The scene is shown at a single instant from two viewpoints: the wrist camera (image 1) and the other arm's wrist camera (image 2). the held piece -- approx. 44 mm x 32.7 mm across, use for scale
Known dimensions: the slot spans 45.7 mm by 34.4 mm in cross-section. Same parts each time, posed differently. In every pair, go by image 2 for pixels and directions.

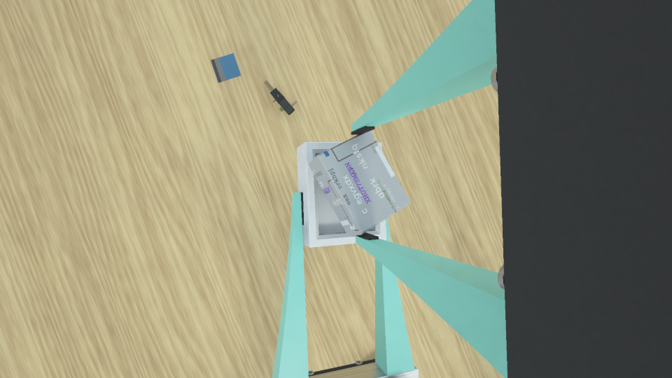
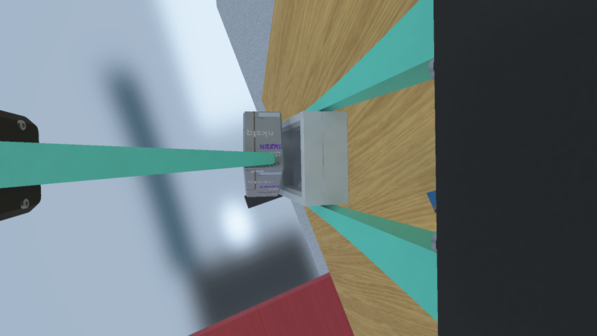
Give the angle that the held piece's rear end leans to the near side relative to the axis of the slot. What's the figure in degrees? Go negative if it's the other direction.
-8

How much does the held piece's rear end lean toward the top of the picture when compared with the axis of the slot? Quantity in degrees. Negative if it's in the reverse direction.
0

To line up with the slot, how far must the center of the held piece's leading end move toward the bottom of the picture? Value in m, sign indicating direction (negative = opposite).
+0.0013

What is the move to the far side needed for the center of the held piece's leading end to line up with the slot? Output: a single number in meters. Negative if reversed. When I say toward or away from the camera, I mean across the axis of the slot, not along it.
-0.0032

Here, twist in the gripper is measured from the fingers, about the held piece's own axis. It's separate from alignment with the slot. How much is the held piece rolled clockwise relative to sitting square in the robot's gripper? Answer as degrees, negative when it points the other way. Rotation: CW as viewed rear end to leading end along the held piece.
-25

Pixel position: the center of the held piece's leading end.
(280, 157)

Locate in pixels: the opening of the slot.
(288, 159)

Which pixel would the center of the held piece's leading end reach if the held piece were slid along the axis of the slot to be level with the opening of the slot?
(286, 156)

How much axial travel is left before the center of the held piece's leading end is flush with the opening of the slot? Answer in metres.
0.0041 m

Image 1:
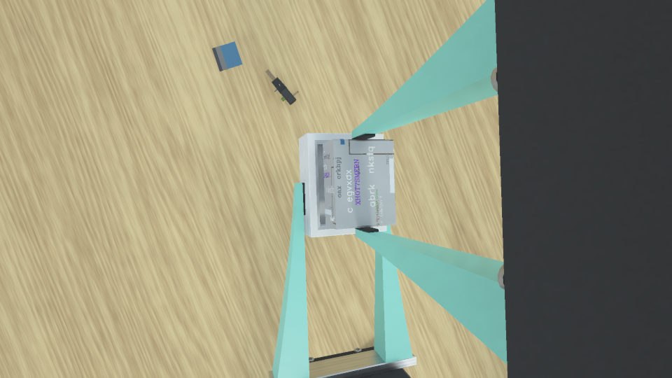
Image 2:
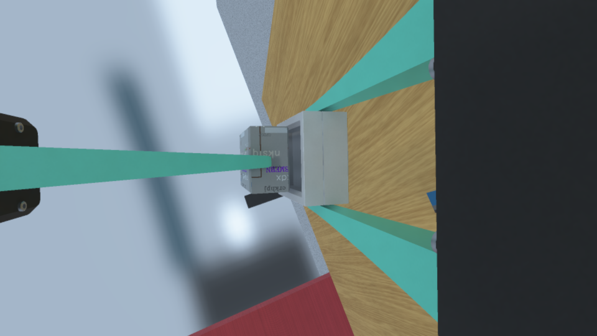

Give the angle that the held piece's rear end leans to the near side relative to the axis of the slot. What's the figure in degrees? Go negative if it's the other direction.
0

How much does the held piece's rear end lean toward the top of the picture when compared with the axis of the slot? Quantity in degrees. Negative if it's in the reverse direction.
0

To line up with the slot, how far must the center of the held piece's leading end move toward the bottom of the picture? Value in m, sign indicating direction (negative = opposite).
0.0000

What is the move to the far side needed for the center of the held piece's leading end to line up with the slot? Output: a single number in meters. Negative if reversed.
0.0000

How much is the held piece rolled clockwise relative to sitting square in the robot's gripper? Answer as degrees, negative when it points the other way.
0

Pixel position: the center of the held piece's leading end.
(279, 159)

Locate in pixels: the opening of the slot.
(288, 159)

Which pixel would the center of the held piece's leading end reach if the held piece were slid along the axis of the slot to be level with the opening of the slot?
(288, 159)

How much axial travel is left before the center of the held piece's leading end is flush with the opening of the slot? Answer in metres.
0.0051 m

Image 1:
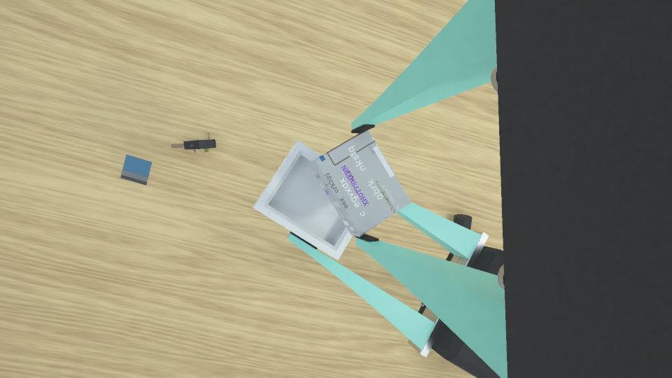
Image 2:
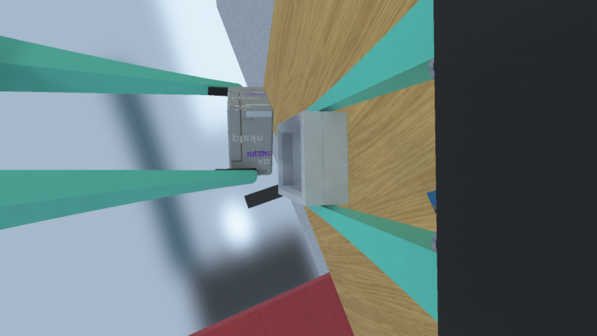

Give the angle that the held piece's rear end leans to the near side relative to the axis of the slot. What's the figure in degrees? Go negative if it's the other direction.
-5

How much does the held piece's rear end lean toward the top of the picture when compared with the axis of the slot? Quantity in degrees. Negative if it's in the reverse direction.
-1

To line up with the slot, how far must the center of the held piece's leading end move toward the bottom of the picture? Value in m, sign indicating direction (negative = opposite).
+0.0174

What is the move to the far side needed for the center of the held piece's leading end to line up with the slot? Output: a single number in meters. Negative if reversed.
+0.0092

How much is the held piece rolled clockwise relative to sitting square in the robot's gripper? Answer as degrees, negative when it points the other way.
-29

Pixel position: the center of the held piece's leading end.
(267, 127)

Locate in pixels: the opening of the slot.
(288, 159)

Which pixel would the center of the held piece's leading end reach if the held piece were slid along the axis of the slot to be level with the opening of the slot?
(292, 127)

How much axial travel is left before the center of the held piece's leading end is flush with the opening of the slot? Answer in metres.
0.0134 m
